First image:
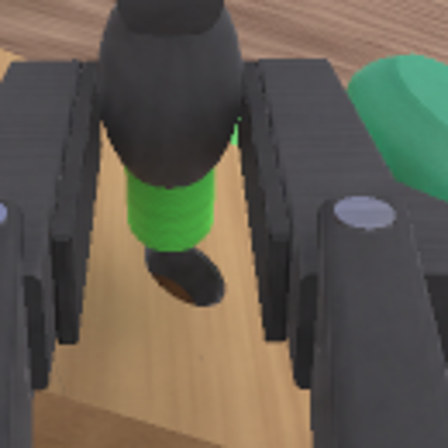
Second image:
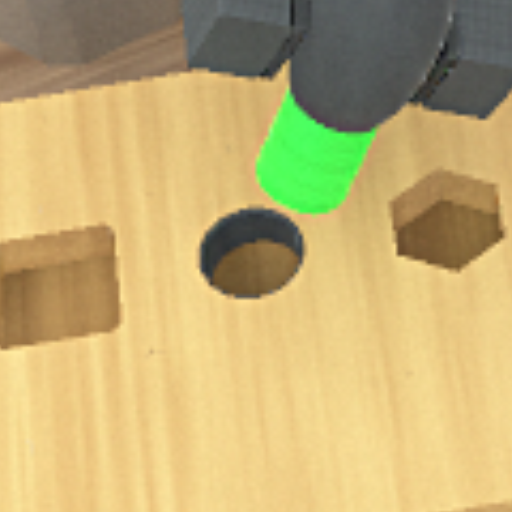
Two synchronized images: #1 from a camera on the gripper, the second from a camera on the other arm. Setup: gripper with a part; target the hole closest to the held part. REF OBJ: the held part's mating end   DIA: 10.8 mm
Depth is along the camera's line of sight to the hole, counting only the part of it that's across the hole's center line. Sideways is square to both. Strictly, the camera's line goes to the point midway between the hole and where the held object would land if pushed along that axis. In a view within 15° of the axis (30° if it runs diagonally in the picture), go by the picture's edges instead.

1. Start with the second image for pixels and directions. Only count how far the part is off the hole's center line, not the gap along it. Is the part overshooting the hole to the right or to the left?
right
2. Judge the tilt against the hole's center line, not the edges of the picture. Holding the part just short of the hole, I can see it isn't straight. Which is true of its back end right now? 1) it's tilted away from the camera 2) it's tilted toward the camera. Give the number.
1
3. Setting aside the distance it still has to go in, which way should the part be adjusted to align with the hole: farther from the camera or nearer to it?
Nearer
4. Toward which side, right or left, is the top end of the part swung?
right
